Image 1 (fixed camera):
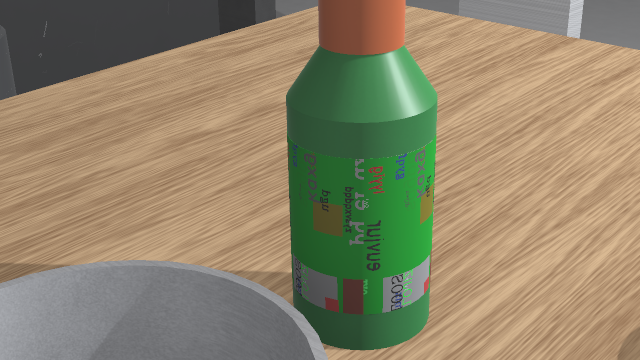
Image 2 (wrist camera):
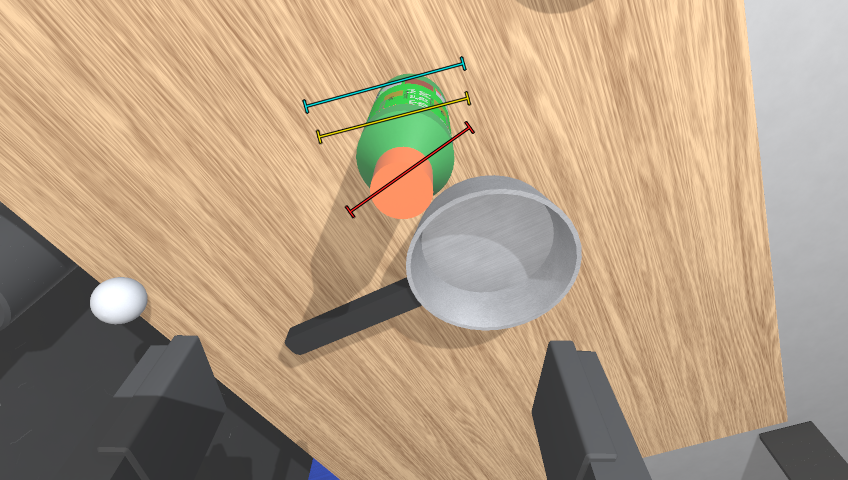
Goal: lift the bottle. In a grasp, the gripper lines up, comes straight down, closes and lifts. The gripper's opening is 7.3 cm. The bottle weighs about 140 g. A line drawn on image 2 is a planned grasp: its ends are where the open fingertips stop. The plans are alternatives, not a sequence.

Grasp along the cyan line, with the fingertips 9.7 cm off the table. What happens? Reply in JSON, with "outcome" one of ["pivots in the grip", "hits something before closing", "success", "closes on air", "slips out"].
{"outcome": "closes on air"}

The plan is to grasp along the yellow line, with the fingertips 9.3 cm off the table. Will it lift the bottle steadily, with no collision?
No.

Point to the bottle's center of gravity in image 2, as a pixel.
[407, 138]
